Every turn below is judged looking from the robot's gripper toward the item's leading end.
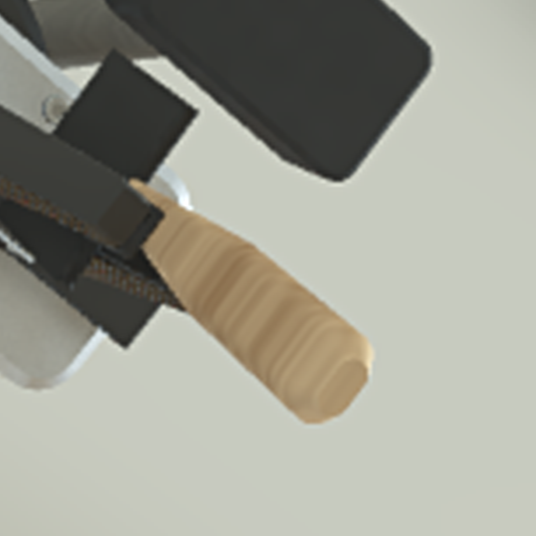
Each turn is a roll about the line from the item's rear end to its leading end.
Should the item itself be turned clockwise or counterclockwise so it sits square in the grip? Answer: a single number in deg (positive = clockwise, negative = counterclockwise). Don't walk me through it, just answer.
-4
